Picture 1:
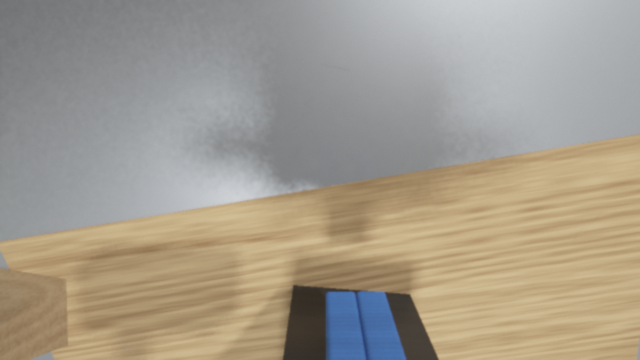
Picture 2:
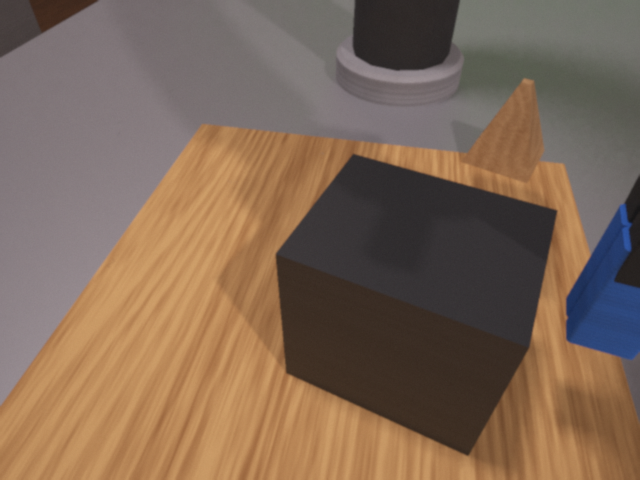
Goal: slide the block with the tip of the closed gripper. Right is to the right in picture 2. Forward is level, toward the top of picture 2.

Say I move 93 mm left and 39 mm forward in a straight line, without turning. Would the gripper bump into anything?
Yes.
